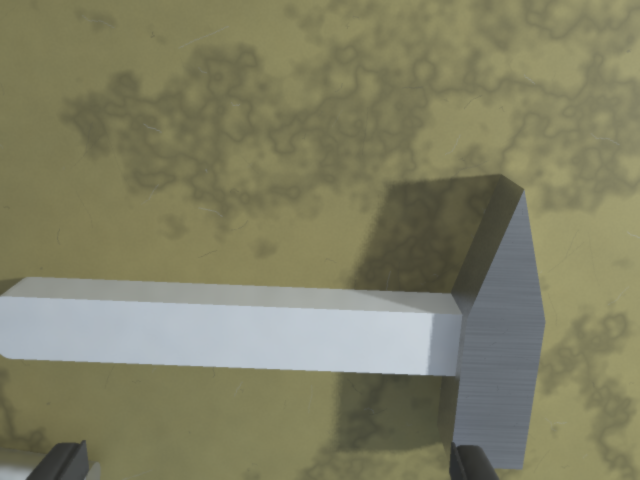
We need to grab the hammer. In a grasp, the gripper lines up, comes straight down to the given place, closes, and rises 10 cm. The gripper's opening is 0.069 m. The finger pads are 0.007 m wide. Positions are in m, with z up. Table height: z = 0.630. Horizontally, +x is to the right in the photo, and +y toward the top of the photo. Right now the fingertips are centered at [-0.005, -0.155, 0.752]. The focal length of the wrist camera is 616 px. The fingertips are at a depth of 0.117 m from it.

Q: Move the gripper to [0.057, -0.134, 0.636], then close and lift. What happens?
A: It swings in the fingers, since they grip too far from its center of mass.

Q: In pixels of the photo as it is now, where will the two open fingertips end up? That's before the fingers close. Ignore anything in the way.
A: [371, 206] and [563, 207]
